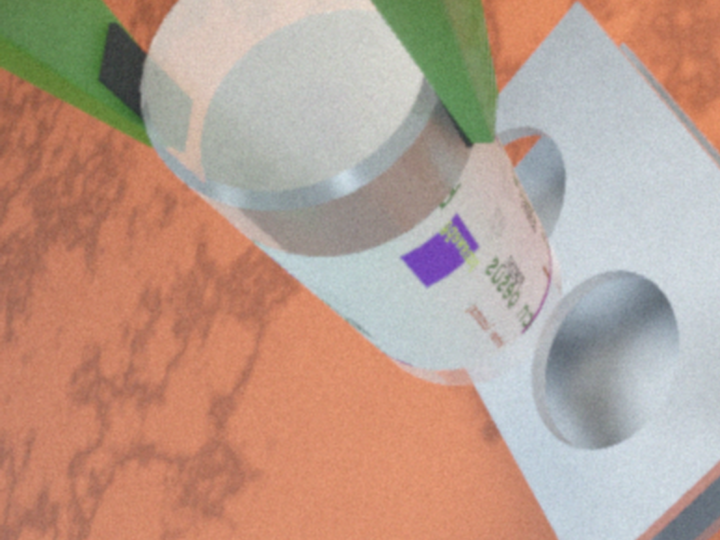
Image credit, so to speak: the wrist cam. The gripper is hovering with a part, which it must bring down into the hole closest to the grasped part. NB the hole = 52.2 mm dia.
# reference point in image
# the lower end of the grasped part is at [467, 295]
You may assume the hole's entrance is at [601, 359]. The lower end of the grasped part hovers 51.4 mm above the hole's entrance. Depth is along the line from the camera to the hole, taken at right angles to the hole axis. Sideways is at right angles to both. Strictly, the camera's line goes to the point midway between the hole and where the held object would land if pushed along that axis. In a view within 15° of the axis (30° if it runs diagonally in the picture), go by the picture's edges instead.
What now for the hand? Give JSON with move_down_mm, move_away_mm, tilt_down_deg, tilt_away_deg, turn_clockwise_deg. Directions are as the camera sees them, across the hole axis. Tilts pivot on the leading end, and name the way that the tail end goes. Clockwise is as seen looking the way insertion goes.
{"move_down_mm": 1.4, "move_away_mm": -0.7, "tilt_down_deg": 14, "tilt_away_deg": 25, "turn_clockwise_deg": 0}
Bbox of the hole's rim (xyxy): [531, 270, 679, 449]
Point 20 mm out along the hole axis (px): [554, 339]
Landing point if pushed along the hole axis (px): [602, 353]
